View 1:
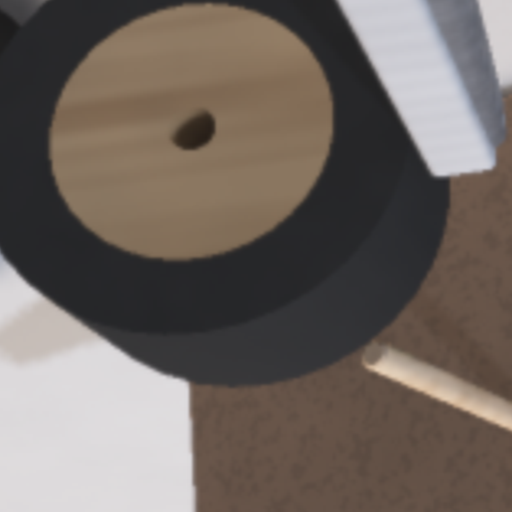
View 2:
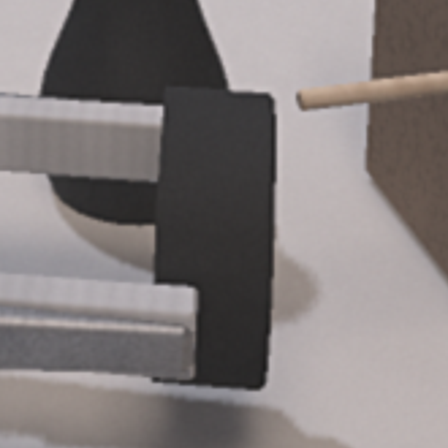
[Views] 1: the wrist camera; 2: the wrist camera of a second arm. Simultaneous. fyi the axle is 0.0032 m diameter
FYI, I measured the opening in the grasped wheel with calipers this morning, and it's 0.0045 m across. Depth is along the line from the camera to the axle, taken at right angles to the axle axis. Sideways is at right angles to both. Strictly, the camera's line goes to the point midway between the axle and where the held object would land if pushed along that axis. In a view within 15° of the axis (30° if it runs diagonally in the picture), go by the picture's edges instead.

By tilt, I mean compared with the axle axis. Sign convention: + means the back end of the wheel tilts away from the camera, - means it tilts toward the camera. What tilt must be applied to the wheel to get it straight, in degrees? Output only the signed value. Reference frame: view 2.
-16
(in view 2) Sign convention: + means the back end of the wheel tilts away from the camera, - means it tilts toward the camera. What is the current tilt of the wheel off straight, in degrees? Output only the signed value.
+16
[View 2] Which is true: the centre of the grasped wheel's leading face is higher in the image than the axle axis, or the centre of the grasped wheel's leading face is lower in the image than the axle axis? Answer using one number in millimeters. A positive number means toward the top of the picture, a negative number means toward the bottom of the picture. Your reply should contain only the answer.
-18.8
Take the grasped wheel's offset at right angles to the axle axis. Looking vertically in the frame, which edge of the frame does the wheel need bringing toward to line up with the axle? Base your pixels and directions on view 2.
The top edge
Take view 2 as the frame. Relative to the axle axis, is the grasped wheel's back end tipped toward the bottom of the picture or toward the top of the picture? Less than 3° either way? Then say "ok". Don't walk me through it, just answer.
Up
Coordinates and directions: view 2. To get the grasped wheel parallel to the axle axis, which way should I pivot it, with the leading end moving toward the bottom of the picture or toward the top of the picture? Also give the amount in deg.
Up, 11°
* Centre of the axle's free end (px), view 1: x=373, y=353
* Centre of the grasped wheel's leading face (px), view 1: x=256, y=204
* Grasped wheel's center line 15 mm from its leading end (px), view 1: x=196, y=133
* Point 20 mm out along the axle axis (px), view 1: x=238, y=293
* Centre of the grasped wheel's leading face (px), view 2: x=269, y=239
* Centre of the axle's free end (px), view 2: x=299, y=100
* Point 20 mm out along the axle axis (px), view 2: x=168, y=115
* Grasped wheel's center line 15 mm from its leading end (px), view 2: x=165, y=231
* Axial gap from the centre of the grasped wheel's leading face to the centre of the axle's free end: 6.8 mm
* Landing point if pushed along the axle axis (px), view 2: x=314, y=233
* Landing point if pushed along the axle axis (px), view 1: x=299, y=227
